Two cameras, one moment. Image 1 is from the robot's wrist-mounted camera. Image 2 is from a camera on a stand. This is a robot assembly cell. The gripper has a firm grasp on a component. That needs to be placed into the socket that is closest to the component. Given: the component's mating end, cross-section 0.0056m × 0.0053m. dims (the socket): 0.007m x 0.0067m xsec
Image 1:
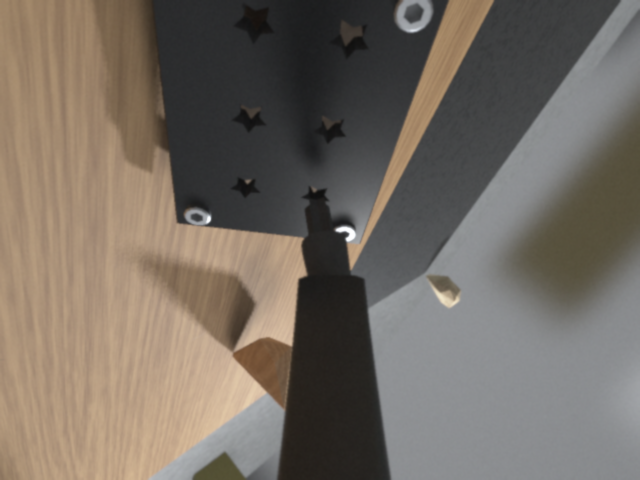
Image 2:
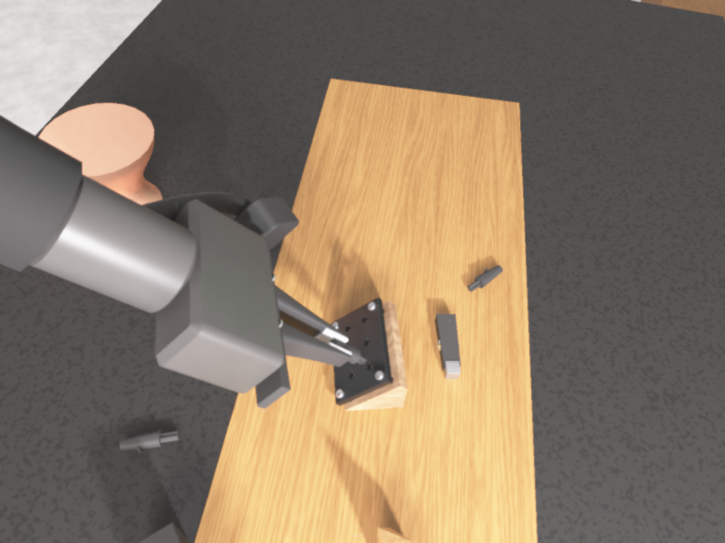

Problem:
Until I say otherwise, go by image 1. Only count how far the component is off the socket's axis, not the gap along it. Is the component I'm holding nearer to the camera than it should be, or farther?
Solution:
It's nearer than it should be.
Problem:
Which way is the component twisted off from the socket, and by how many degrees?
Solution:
Counterclockwise, 10°
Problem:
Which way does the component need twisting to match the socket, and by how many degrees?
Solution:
Clockwise, 10°
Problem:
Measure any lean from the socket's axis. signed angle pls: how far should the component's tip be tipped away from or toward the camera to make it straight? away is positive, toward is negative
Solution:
+5°
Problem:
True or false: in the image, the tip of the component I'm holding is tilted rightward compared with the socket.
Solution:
False
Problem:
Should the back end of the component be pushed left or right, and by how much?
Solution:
Left, 9°
